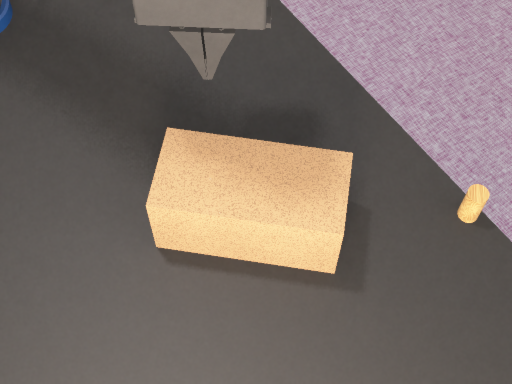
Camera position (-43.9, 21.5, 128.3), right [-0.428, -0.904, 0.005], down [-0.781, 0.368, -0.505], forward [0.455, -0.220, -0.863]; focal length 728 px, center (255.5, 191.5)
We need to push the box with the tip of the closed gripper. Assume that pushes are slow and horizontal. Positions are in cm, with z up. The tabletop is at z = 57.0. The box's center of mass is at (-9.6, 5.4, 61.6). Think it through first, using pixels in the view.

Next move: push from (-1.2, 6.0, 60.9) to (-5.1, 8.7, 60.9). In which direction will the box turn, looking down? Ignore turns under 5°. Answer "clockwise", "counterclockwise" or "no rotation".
Center of mass: (251, 201)
Path: (214, 147) to (206, 183)
Looking along the push, its line passes 5.3 cm right of the center of mass.
Pushing on the right turns it counterclockwise.
Answer: counterclockwise
